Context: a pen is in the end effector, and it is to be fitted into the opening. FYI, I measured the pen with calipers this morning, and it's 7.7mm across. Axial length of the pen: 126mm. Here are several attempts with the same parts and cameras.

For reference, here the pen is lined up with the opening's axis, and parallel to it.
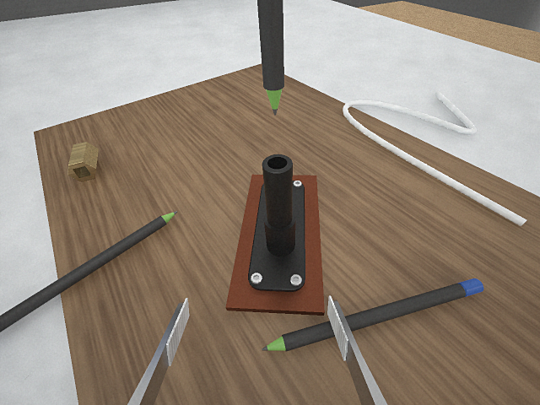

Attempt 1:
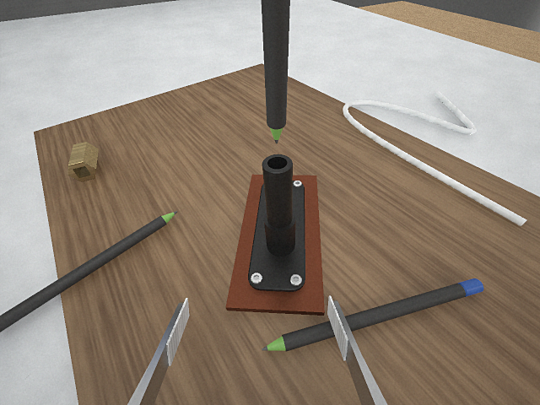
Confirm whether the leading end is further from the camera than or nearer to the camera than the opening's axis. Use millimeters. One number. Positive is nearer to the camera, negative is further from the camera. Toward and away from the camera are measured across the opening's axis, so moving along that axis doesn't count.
-0.1
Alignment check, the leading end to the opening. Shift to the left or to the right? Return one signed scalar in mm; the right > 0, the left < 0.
-0.1
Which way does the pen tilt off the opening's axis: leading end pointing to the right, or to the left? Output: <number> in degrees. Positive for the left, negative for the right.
+2
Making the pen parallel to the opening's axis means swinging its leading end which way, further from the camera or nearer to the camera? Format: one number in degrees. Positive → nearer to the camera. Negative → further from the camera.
+12
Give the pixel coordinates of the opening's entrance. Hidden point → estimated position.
(277, 162)
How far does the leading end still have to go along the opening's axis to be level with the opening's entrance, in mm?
10.7 mm

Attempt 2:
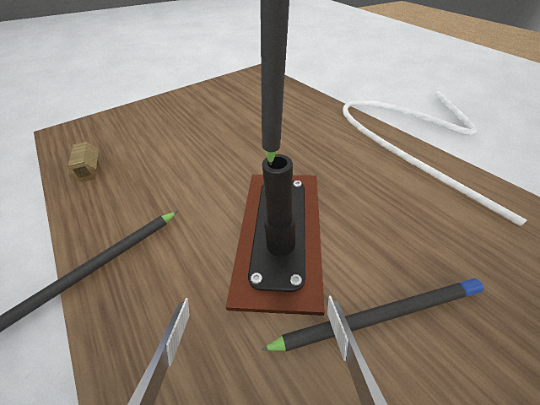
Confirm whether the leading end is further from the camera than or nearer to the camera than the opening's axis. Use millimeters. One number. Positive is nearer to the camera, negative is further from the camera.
+2.4
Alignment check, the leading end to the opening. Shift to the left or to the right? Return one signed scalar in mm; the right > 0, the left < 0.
+3.1
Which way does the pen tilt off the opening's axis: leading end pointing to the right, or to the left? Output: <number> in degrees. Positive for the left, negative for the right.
+4
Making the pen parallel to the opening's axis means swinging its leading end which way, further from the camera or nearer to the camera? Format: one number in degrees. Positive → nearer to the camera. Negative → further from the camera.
+8
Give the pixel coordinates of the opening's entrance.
(277, 162)
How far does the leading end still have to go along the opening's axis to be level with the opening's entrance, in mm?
1.2 mm

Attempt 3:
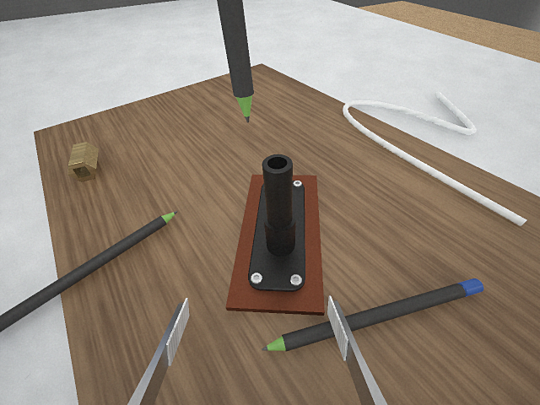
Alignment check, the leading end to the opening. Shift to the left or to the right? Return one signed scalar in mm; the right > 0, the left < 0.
+11.0
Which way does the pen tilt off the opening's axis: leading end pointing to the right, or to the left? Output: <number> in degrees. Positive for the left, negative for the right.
-2
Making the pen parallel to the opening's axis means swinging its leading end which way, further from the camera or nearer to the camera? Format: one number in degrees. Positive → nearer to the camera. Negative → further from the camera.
-5
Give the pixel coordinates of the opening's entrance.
(277, 162)
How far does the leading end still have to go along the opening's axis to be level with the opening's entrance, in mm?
21.6 mm

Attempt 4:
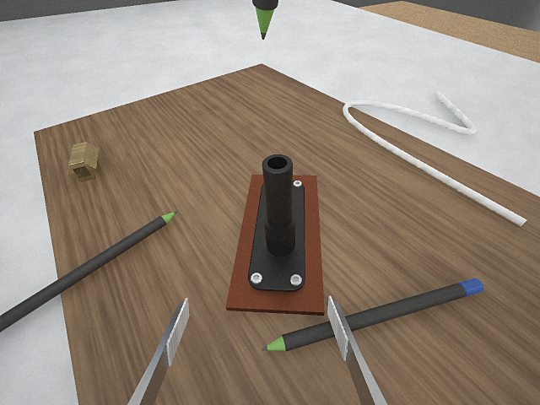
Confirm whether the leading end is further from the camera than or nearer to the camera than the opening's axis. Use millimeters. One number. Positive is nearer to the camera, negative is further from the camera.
-3.5
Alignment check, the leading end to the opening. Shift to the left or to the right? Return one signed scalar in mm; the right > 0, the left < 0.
+2.9
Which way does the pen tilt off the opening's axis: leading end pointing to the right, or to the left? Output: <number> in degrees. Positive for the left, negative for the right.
+7
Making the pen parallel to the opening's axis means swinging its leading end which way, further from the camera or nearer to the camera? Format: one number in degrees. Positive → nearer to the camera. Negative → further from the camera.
+20
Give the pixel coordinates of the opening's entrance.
(277, 162)
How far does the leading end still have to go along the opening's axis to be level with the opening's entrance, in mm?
49.8 mm

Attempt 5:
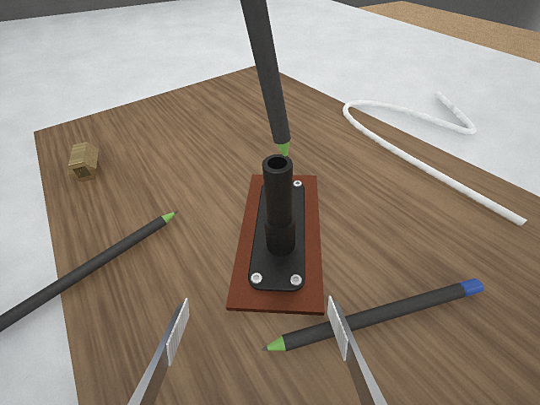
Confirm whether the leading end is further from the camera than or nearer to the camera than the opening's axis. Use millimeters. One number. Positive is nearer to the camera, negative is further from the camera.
-1.9
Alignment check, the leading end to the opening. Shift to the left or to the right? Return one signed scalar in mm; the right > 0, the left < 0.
-4.3
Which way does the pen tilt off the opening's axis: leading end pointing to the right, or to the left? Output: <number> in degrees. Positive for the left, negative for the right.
-9
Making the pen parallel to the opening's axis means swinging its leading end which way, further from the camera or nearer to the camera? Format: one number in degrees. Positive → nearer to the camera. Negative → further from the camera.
0
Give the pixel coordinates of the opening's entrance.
(277, 162)
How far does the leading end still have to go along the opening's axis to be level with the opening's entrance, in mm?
0.2 mm

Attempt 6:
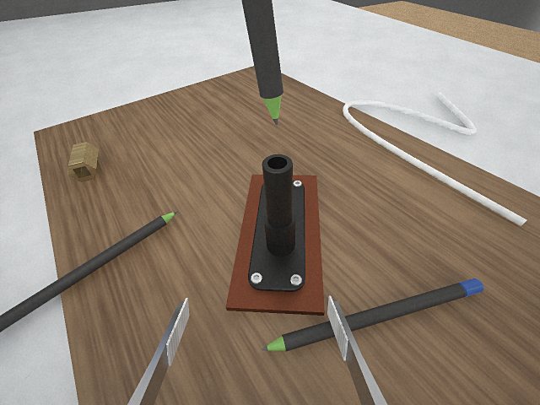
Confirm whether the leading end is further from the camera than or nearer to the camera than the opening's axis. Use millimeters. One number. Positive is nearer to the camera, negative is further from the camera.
+13.5
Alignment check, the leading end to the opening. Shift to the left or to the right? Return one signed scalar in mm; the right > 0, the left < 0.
-0.4
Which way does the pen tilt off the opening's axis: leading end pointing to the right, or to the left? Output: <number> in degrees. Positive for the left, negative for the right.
-6
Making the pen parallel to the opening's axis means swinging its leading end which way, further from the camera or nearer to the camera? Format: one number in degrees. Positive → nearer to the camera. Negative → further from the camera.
-1
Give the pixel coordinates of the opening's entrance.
(277, 162)
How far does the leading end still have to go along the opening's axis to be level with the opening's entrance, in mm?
27.5 mm

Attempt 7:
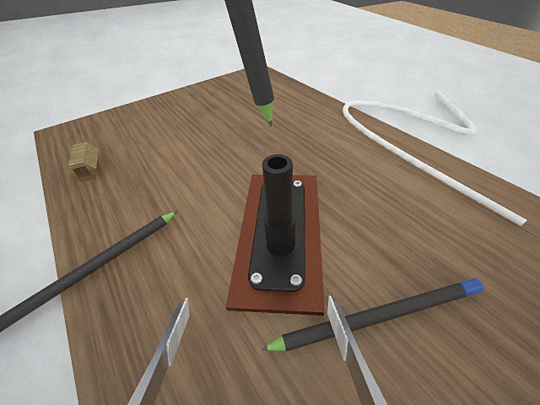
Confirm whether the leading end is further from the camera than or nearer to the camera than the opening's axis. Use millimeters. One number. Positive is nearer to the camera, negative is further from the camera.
+0.7
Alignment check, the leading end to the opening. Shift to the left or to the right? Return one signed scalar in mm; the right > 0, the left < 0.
+1.9
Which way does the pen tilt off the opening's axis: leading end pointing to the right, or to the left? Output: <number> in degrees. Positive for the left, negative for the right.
-10
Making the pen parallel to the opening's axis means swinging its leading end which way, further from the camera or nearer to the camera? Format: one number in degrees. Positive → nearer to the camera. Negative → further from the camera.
+2
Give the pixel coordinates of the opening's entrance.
(277, 162)
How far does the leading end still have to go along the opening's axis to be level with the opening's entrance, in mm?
19.6 mm
